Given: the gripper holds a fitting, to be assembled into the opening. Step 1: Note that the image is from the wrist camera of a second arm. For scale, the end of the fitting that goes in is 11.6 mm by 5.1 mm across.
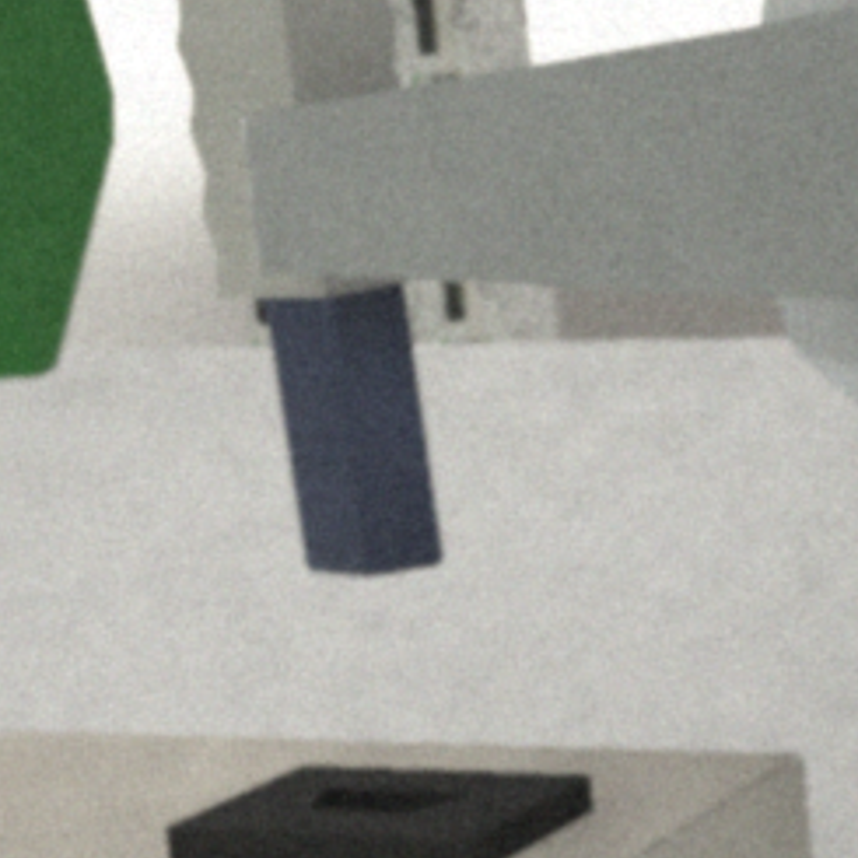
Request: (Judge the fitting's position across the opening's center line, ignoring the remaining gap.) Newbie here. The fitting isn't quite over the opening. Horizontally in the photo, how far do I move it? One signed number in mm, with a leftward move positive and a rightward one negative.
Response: +1 mm

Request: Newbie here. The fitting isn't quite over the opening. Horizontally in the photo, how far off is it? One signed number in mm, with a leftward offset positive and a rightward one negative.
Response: -1 mm

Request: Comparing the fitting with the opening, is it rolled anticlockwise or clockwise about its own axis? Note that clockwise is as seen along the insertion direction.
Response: Clockwise

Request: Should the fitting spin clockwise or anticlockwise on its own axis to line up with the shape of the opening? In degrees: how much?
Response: 22 deg anticlockwise

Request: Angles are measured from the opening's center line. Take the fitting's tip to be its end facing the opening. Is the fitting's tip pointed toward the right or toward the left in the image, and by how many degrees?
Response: Toward the right, 2°

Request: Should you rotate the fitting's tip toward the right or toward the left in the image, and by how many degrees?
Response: Toward the left, 2°
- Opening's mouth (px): (380, 800)
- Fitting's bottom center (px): (366, 566)
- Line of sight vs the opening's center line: 76 deg
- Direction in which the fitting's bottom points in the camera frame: [0.11, 0.95, 0.28]
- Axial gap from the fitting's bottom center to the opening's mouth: 0.016 m
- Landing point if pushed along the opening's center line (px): (392, 795)
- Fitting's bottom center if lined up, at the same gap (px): (353, 570)
